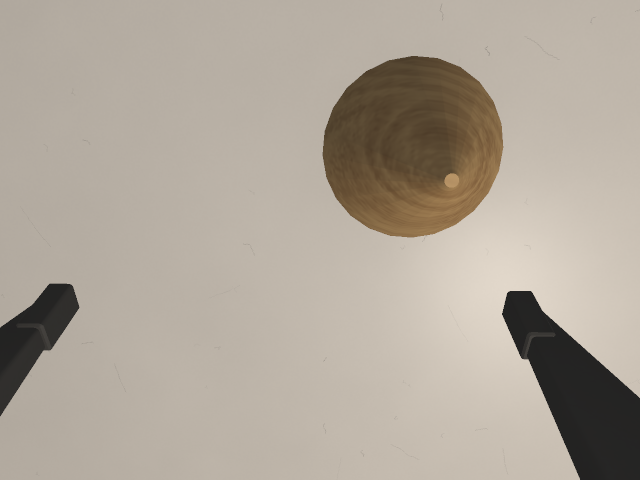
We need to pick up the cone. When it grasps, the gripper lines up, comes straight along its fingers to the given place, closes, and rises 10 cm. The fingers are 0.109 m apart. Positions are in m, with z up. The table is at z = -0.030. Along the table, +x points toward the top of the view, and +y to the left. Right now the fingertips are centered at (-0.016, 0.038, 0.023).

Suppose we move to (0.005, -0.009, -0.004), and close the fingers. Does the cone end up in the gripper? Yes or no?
No

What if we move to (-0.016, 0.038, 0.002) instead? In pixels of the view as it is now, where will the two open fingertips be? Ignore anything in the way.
(111, 269) and (480, 274)

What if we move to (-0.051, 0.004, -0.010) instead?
(237, 354) and (562, 360)
